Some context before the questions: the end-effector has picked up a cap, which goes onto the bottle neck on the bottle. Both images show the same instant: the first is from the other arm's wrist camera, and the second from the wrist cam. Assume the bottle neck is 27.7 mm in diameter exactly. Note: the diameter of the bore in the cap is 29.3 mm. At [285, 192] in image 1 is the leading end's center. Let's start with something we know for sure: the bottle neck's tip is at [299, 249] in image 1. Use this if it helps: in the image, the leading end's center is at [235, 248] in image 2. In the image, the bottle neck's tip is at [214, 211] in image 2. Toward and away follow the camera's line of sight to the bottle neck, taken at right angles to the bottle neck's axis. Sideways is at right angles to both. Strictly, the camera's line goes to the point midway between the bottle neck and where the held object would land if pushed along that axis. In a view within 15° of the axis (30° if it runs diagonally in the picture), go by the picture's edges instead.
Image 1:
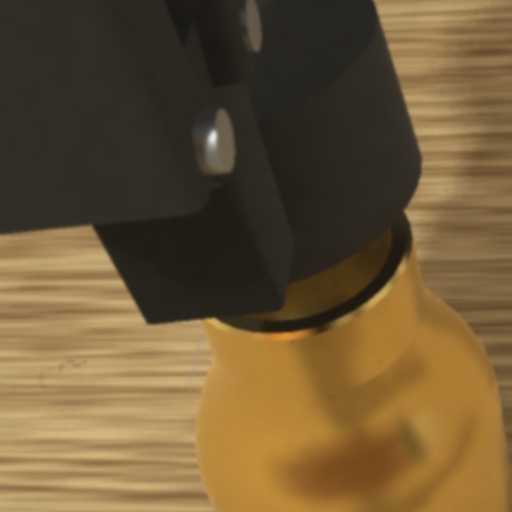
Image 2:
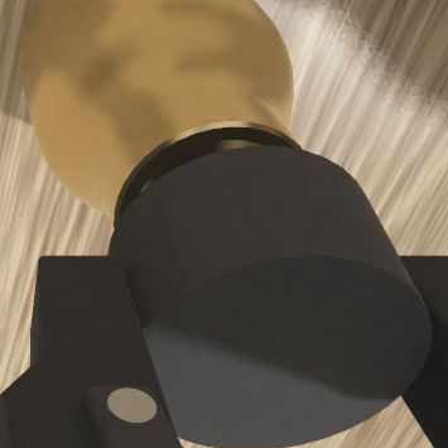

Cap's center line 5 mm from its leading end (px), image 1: [271, 159]
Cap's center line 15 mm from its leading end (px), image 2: [264, 332]
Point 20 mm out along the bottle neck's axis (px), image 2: [260, 302]
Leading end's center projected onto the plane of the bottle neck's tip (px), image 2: [215, 209]
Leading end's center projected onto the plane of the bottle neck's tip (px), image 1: [302, 249]

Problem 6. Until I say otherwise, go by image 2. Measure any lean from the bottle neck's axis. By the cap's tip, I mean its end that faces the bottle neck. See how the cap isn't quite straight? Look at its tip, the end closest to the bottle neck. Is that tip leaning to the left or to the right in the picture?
Right

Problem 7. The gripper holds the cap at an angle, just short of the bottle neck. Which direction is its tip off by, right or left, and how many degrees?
Right, 5 degrees

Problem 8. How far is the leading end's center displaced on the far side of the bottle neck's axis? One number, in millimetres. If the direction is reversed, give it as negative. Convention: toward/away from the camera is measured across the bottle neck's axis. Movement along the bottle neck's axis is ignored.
-0.3

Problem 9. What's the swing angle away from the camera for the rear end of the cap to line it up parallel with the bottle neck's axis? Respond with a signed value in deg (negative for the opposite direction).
-3

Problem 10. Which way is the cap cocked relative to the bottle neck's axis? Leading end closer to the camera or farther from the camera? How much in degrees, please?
Closer, 3 deg
